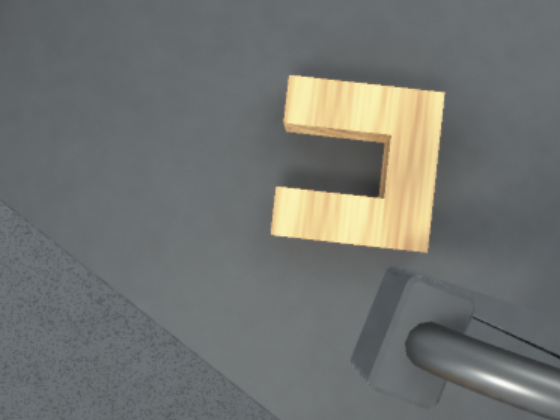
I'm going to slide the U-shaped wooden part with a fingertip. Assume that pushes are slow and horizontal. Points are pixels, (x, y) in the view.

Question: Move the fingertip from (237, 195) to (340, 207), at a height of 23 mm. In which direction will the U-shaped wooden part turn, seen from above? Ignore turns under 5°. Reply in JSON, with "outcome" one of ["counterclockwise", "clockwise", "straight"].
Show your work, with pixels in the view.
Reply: In the view, it goes mostly right.
The center of mass is at (364, 167).
The push's line passes below the center of mass.
Pushing right, below the center of mass, turns it counterclockwise.
Answer: {"outcome": "counterclockwise"}
